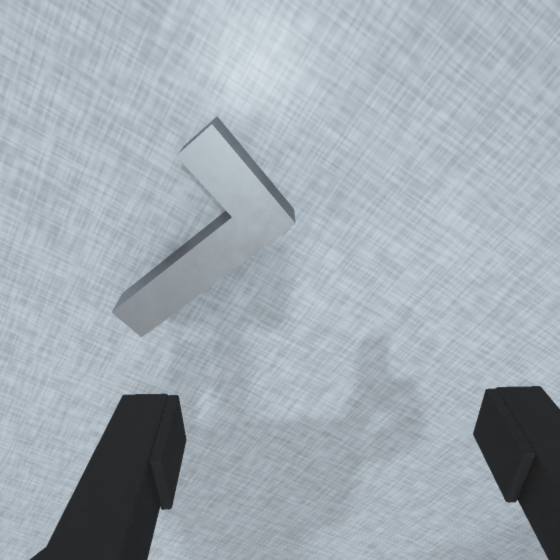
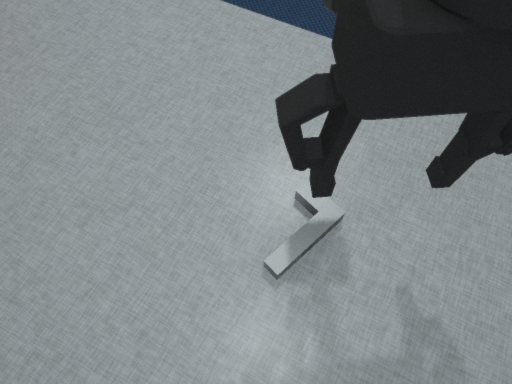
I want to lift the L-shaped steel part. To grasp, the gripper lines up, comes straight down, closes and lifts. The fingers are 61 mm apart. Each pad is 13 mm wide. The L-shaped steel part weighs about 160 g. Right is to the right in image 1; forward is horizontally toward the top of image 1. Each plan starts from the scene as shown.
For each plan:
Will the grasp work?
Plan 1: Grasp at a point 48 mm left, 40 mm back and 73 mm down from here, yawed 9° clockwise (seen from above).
No.
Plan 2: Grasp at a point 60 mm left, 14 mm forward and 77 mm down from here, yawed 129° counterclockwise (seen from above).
No.
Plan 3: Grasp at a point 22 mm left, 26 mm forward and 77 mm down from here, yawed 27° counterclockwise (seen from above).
Yes.
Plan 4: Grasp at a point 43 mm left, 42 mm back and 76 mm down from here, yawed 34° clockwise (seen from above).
No.
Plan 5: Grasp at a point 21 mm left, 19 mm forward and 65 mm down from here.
No.
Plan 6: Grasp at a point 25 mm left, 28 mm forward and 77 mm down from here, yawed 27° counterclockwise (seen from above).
Yes.
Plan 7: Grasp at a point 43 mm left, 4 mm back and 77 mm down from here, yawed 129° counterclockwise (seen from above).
Yes.
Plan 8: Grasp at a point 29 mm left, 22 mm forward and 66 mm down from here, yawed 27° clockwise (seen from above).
No.
